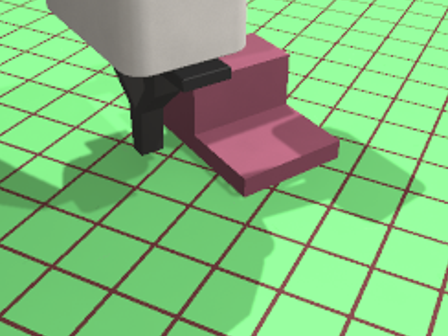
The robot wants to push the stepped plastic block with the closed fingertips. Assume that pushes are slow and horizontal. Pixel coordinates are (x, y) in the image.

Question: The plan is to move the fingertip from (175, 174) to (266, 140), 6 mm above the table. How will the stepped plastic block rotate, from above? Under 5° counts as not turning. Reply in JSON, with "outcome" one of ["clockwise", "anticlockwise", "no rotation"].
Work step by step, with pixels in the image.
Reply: In the image, it goes mostly right.
The center of mass is at (235, 103). Projected to the push's height, it's at (235, 120).
The push's line passes below the center of mass.
Pushing right, below the center of mass, turns it counterclockwise.
Answer: {"outcome": "anticlockwise"}
